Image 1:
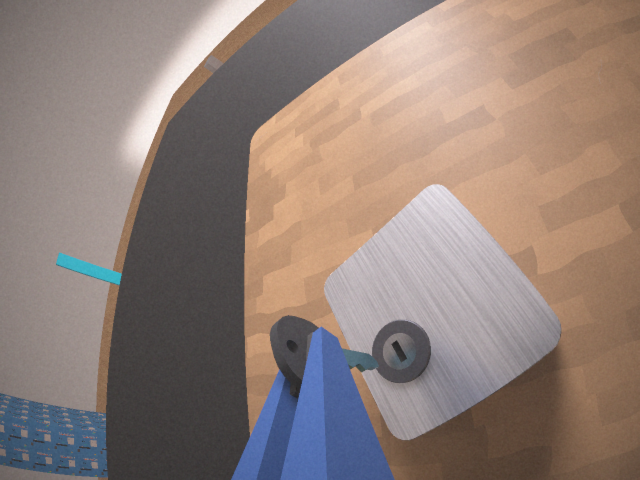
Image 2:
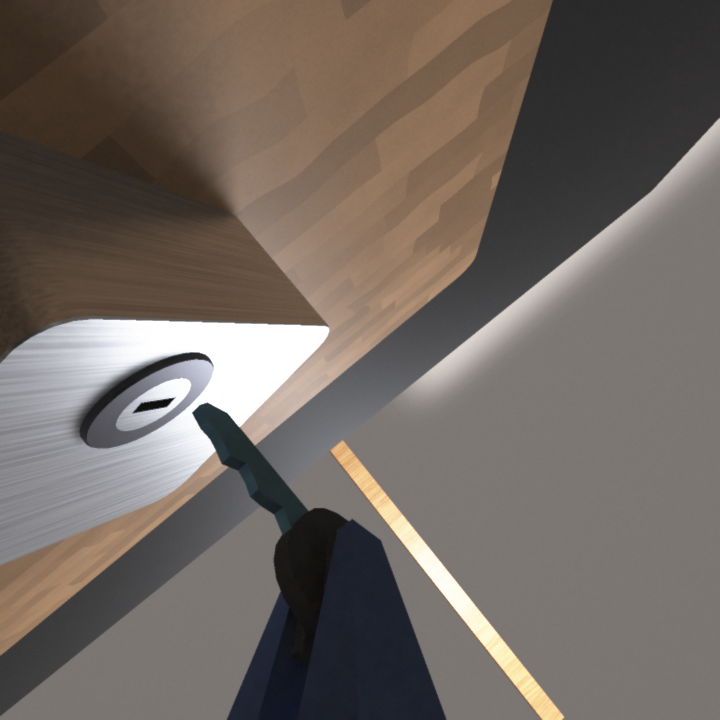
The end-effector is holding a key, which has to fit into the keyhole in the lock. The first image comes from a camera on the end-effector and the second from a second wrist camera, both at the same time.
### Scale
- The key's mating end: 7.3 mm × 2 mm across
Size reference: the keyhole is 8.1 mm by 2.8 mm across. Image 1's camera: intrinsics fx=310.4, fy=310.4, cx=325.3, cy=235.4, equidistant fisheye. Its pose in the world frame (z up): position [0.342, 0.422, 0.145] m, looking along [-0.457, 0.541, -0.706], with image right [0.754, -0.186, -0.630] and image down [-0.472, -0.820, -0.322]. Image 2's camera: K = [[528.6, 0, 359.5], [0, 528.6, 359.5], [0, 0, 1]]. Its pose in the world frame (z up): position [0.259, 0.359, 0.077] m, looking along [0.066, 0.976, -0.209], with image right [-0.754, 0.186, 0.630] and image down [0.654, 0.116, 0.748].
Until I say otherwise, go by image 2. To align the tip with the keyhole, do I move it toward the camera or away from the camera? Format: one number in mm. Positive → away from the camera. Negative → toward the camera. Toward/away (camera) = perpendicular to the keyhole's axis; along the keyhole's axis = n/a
+5
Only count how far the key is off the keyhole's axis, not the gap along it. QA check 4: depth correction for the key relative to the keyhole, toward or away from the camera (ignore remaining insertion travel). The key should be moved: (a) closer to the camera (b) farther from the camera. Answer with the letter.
b
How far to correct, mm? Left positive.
5 mm
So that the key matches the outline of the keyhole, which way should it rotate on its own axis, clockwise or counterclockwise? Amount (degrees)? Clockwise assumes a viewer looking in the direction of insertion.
0 deg
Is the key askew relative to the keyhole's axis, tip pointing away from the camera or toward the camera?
Toward
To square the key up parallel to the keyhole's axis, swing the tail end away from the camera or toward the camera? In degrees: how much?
5 deg toward
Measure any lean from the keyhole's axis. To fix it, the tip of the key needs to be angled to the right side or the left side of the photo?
It needs to be angled to the right side.
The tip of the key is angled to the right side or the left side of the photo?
It is angled to the left side.
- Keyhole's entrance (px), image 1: (399, 351)
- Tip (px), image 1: (375, 364)
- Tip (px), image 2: (199, 407)
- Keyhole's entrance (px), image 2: (154, 404)
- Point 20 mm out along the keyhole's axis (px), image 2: (224, 502)
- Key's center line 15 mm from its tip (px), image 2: (260, 481)
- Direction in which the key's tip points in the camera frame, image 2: [-0.65, -0.75, 0.11]
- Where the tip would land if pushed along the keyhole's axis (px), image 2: (176, 375)
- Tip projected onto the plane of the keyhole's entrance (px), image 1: (384, 364)
